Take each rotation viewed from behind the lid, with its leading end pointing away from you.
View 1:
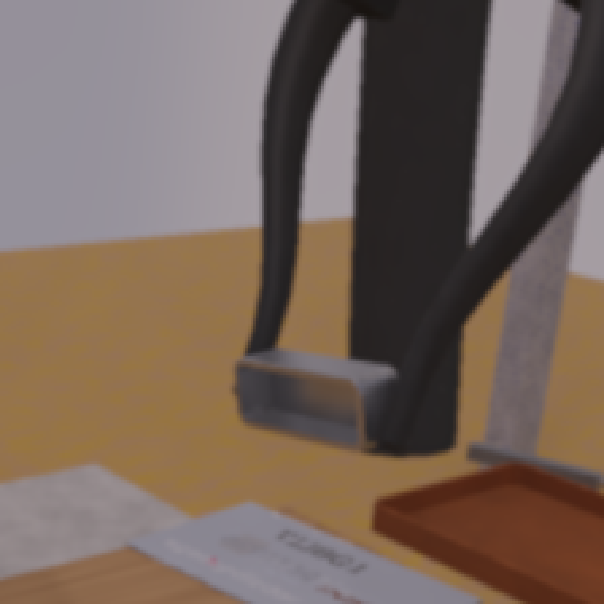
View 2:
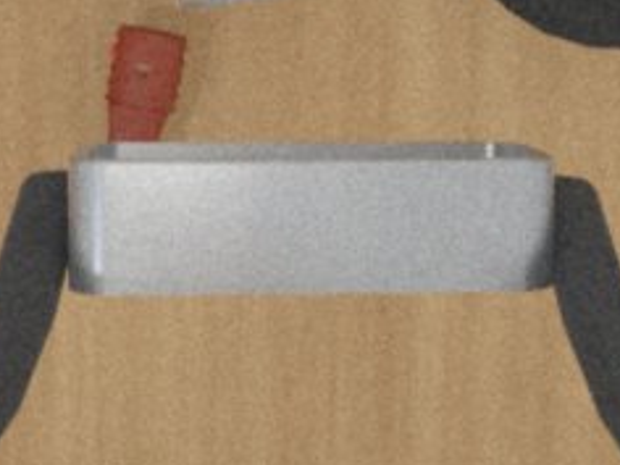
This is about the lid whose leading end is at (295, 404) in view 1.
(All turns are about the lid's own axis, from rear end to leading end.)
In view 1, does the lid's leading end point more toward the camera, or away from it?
toward
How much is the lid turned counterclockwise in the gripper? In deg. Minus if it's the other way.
-5
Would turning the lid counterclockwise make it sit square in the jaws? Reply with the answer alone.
yes
